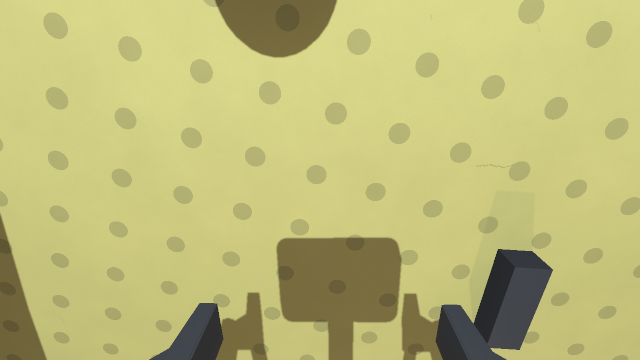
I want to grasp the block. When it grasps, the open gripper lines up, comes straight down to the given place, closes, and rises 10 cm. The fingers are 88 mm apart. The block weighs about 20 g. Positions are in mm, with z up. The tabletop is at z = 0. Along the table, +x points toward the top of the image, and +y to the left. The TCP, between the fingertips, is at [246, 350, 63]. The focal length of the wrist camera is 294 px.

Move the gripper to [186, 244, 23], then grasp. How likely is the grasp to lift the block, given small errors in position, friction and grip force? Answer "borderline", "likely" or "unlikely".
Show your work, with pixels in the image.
Open fingertips: [431, 348] and [582, 349]
Their height above the table: 23 mm
Way in: clear.
Between the pads: nothing. They close 6 mm short of it.
Answer: unlikely
